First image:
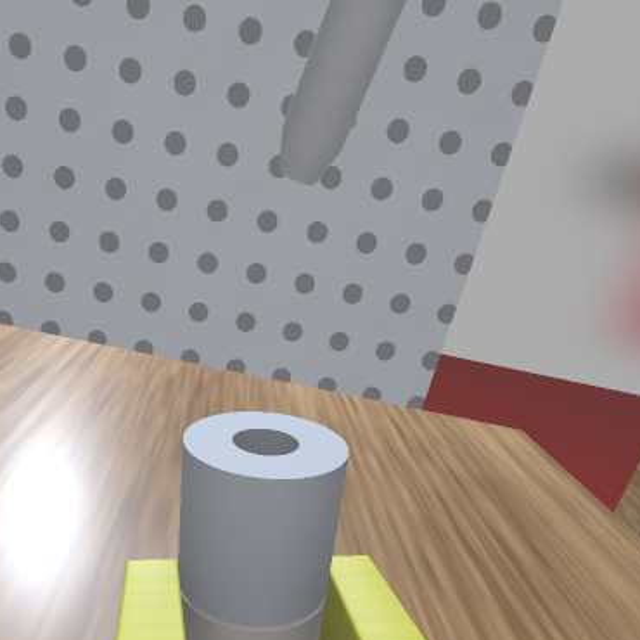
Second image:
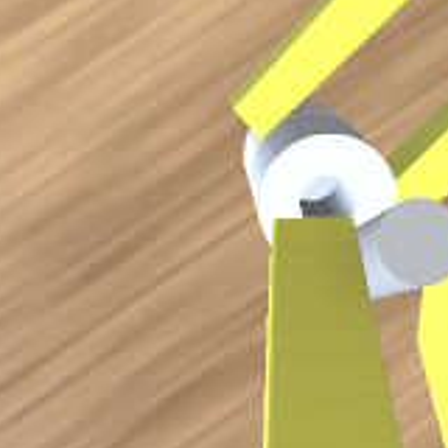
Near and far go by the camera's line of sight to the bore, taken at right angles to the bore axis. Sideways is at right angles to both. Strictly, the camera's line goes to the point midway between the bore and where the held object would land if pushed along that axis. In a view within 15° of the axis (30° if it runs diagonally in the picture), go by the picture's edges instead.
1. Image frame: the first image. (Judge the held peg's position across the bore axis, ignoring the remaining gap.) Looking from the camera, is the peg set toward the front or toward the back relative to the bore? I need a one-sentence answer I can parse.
It is set toward the back.
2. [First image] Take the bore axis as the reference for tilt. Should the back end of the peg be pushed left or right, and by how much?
Left, 17°
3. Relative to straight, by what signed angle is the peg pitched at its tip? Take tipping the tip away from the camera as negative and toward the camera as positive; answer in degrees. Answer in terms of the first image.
-12°
